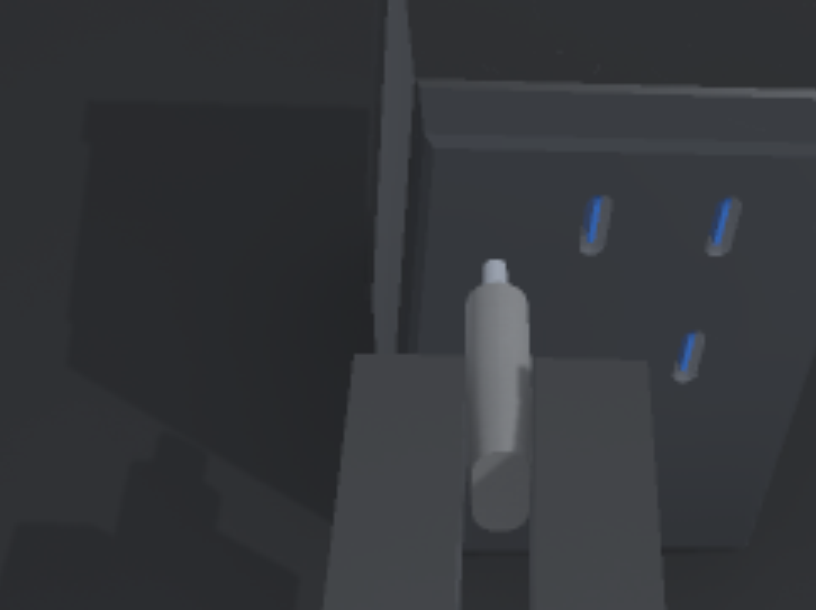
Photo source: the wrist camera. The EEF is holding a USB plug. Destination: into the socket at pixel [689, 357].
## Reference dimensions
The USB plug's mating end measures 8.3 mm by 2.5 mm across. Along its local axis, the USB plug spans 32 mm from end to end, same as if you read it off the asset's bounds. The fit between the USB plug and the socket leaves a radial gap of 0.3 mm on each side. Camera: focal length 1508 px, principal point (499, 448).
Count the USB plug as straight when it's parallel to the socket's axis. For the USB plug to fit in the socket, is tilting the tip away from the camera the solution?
No
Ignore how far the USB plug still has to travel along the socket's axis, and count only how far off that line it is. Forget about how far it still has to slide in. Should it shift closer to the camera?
No
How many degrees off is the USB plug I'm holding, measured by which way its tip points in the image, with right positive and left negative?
4°
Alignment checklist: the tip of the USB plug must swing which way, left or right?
left
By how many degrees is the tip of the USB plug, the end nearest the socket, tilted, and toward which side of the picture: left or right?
4° to the right
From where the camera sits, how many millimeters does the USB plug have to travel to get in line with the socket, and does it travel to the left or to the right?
20.9 mm, to the right
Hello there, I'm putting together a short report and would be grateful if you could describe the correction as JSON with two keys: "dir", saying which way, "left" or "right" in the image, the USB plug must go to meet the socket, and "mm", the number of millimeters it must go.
{"dir": "right", "mm": 20.9}
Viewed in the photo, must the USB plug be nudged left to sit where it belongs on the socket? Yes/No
No
